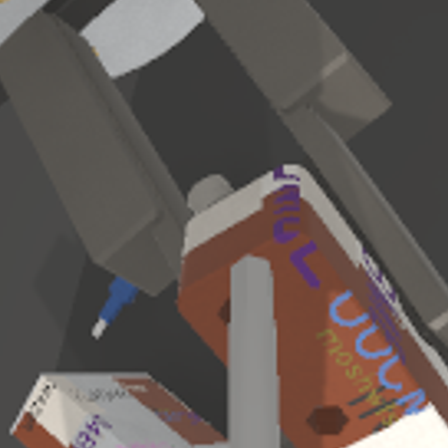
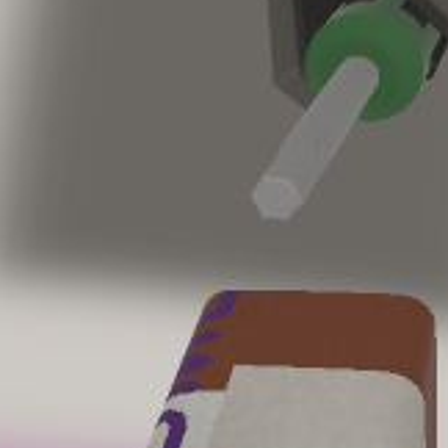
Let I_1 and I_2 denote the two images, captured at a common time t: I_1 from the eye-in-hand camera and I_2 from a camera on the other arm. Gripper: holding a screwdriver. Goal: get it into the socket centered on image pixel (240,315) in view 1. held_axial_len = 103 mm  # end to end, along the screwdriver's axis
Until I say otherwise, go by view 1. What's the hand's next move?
Swing the screwdriver's rear end 7 degrees towards the camera, pivoting on its tip. Turn it 22 degrees counterclockwise, as seen from its rear end. Shift the screwdriver 1.2 mm left and 13.2 mm away from the camera. Then slide it straight in.
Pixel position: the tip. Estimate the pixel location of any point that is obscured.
(251, 270)
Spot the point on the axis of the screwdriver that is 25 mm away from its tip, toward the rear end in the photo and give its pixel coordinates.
(253, 422)
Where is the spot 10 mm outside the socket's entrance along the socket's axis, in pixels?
(238, 359)
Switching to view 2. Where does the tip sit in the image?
(275, 200)
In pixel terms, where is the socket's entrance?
(362, 353)
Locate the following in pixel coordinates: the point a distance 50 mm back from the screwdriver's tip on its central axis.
(375, 50)
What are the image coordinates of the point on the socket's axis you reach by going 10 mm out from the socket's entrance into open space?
(377, 287)
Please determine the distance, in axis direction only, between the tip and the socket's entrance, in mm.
10.0 mm
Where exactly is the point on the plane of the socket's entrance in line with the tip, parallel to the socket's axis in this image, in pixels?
(250, 261)
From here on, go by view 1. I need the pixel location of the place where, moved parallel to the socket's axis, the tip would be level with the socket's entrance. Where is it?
(253, 228)
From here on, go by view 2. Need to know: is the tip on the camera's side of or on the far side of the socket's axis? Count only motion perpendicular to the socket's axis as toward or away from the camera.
camera's side
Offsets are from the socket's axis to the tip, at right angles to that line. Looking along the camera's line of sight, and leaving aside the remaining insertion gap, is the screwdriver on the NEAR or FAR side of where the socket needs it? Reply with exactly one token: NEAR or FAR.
NEAR
